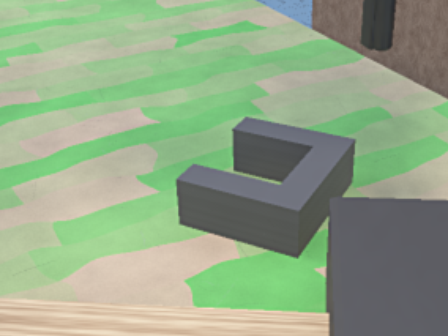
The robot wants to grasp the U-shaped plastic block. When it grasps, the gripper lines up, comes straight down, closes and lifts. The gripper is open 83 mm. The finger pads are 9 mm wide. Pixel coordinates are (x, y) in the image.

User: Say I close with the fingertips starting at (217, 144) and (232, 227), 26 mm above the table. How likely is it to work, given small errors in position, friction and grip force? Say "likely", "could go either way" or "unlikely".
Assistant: likely
